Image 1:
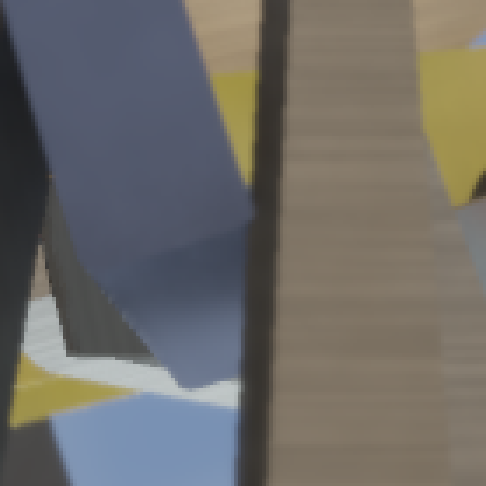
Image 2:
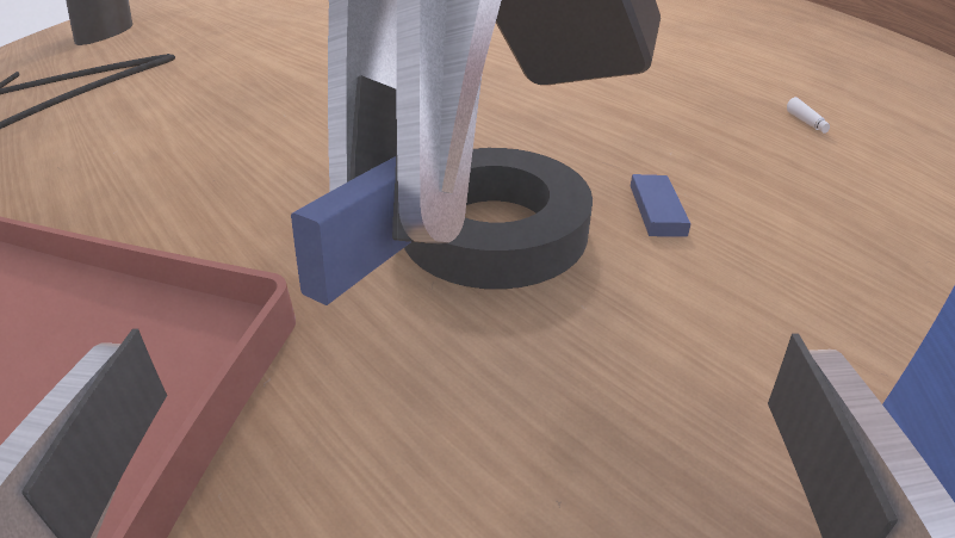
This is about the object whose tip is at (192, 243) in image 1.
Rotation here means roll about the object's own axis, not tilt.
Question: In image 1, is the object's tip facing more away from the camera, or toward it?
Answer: Away
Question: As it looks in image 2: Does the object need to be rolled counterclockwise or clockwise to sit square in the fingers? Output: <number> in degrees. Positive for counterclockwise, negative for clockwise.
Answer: 19
